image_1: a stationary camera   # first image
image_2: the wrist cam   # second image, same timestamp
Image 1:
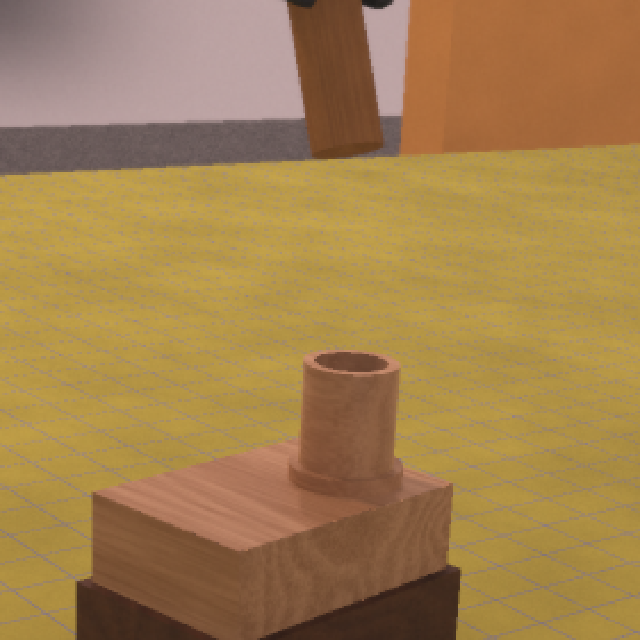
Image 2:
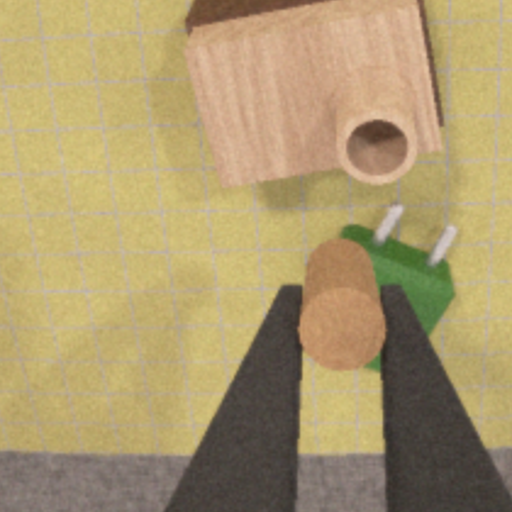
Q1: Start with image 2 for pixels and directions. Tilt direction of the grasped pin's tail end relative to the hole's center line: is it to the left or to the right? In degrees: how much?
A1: 1° right
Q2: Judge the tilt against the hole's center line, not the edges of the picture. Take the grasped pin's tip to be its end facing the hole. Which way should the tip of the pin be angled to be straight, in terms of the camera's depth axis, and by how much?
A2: Toward the camera, 22°
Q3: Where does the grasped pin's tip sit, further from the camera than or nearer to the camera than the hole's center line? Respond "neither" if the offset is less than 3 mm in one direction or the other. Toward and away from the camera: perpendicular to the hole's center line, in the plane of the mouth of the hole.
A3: Further
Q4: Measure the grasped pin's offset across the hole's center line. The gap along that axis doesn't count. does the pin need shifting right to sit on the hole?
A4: yes
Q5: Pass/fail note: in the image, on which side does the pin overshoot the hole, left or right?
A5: Left
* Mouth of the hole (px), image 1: [351, 361]
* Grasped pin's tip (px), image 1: [347, 150]
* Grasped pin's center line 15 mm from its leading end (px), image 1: [334, 68]
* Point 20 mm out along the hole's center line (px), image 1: [357, 261]
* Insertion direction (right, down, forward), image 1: [-0.08, 0.93, 0.36]
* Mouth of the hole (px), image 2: [377, 148]
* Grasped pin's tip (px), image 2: [339, 270]
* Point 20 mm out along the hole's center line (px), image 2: [380, 188]
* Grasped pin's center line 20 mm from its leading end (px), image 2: [340, 292]
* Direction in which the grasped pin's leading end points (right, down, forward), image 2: [-0.01, -0.09, 1.00]
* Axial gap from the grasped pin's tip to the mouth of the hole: 42.6 mm
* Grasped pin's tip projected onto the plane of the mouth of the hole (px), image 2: [339, 173]
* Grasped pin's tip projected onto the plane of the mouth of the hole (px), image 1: [335, 375]
